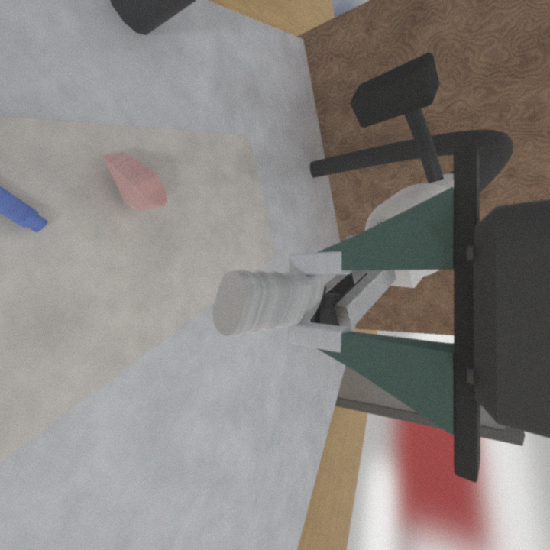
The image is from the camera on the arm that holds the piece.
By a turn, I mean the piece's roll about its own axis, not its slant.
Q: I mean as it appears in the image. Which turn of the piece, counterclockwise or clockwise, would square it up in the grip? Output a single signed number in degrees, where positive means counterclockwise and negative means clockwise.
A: 23

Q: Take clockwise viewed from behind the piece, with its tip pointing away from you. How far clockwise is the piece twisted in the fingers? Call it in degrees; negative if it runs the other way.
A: 23

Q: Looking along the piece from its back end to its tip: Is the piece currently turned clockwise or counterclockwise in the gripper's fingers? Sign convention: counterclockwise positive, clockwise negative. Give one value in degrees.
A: -23

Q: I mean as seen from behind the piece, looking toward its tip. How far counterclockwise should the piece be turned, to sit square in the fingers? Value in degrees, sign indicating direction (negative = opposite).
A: 23

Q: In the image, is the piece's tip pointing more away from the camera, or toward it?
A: Away
